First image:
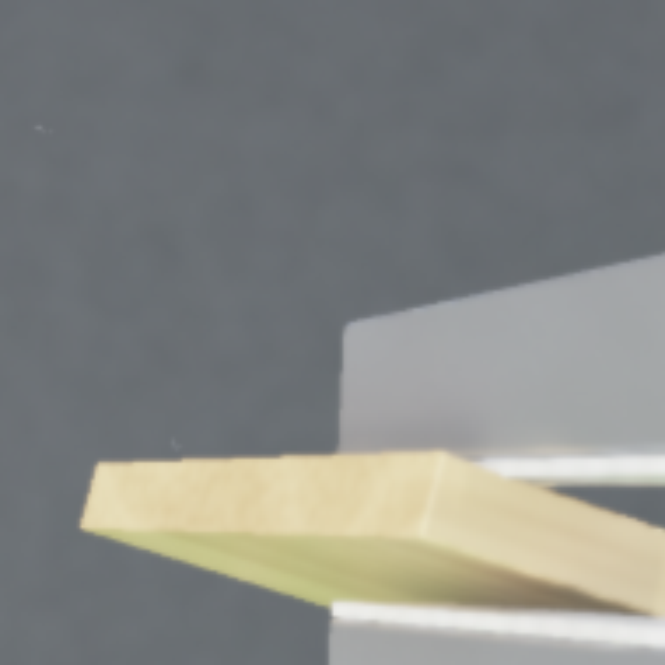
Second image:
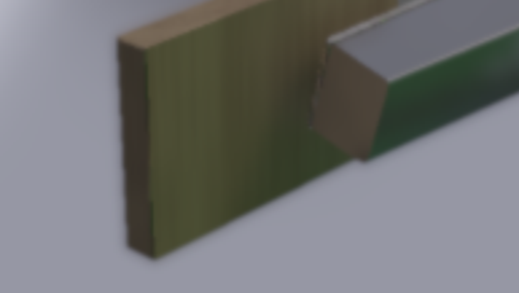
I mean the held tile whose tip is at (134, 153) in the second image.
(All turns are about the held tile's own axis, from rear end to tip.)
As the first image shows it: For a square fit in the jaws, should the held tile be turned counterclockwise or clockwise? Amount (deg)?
counterclockwise, 14°
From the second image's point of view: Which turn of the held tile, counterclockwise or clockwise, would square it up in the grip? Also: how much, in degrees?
clockwise, 14°
